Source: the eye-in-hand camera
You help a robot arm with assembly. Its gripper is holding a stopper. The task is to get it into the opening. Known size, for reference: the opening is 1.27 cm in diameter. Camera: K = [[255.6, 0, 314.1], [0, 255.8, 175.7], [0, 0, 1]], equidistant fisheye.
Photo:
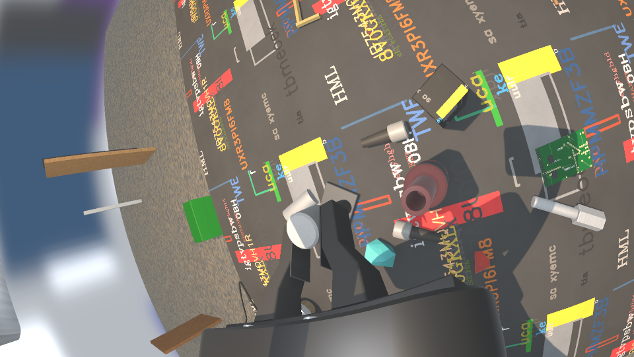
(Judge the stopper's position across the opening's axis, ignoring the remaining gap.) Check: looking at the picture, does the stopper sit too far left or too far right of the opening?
Too far left
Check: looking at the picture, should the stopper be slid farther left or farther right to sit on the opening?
Farther right
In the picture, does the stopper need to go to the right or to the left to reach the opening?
It needs to go to the right.
